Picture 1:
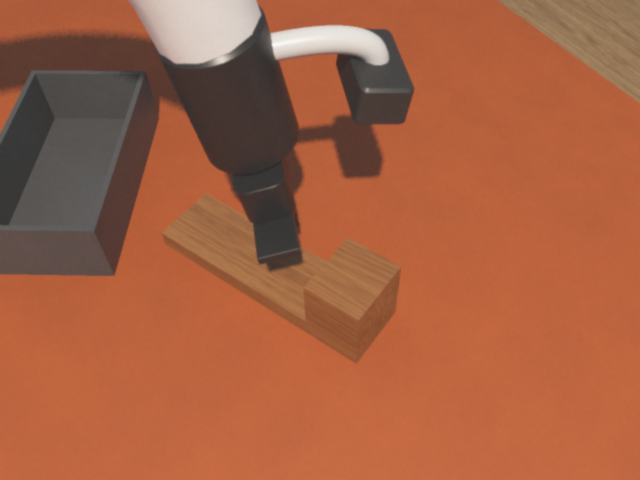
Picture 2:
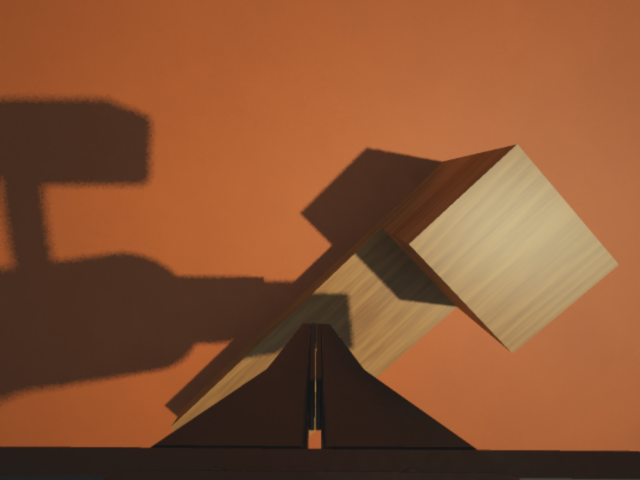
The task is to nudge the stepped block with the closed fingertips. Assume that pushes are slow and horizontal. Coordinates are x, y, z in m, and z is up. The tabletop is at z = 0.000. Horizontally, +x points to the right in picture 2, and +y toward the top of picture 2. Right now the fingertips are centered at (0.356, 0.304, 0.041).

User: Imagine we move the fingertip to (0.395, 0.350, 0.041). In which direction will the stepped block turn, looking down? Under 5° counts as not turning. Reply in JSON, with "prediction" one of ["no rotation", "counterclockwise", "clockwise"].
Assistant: {"prediction": "clockwise"}
